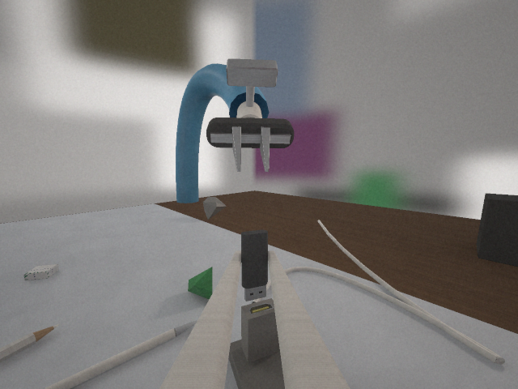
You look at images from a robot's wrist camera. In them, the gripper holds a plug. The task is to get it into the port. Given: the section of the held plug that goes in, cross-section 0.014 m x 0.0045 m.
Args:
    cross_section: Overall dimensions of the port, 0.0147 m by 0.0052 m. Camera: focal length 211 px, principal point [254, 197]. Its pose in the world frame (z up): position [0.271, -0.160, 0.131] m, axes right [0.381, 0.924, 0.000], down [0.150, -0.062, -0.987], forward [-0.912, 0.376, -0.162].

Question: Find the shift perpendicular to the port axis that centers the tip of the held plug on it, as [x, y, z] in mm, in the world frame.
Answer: [4.7, 2.0, 0.0]
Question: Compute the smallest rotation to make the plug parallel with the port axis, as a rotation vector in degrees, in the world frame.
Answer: [1, 3, 0]
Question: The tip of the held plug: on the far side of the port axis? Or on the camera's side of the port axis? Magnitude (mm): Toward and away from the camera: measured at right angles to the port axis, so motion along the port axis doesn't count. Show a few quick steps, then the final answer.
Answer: Lower end at [254, 297], port at [260, 308]
Gap along the axis ≈ 5.0 mm
Pushed straight in, it lands at [254, 304]
Its miss has a component of 3.6 px away from the camera
Scale that way ≈ 1.03 px/mm
Offset = 3.6 / 1.03 = 3.5 mm
Answer: 3.5 mm to the far side
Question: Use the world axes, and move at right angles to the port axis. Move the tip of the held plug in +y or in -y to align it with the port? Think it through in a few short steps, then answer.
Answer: Move right ≈ 3.7 mm, along [0.40, 0.92, 0.00]
Move away from the camera ≈ -3.5 mm, along [-0.92, 0.40, 0.00]
y: 3.7 × 0.92 + -3.5 × 0.4 = 2.0 mm
Answer: +y
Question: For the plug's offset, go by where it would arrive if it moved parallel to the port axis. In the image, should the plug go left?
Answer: No
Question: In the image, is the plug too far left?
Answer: Yes
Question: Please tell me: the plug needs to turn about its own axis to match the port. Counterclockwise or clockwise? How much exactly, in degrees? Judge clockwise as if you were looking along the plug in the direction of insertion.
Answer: 1° counterclockwise
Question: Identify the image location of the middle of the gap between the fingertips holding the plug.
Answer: [254, 253]
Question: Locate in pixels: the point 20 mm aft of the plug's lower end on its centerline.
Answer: [254, 268]
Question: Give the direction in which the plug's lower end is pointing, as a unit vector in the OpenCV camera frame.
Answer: [0.01, 0.99, 0.12]
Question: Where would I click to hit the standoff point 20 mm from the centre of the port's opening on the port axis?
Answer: [260, 279]
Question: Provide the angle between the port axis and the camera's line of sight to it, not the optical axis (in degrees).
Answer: 53
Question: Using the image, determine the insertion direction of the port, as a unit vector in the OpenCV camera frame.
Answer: [0.00, 0.99, 0.16]
